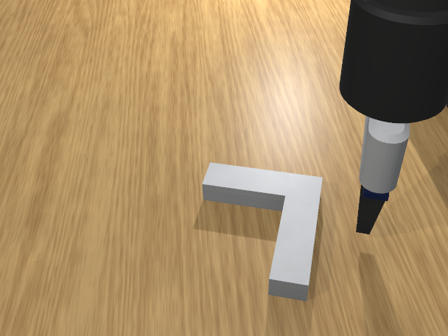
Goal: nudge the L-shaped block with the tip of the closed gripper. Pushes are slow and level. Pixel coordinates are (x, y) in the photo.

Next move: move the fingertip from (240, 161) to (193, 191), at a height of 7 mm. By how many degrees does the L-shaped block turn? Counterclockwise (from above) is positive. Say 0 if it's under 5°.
24

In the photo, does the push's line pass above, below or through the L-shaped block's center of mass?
Above it

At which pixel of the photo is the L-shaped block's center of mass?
(276, 213)

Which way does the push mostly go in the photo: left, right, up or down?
left
